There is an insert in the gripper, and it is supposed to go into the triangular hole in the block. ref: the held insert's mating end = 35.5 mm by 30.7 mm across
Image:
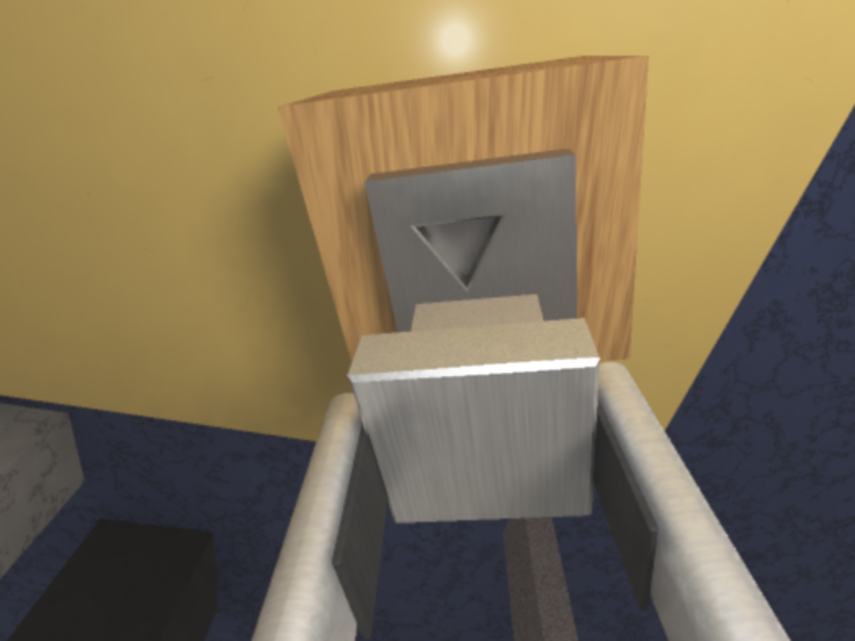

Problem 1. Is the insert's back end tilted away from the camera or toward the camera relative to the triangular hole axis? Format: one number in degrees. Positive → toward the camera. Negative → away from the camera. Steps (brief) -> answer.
Leading end at (479, 326)
30 mm back along its center line: (480, 398)
If it were straight, that would be at (485, 394)
The difference has a component of 4.6 px away from the camera
At about 3.14 px/mm, that's 4.6 / 3.14 = 1.5 mm
Its back end leans asin(1.5 / 30) = 3° that way, so its leading end points toward the camera
So: -3
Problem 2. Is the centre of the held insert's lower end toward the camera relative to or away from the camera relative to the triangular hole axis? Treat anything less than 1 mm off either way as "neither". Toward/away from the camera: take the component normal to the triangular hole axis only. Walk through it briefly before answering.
Leading end at (479, 326), triangular hole at (461, 245)
Gap along the axis ≈ 57.6 mm
Pushed straight in, it lands at (472, 250)
Its miss has a component of 5.8 px away from the camera
Scale that way ≈ 2.18 px/mm
Offset = 5.8 / 2.18 = 2.7 mm
So: away
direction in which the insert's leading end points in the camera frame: [0.03, -0.49, 0.87]
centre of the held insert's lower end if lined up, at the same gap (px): (464, 319)
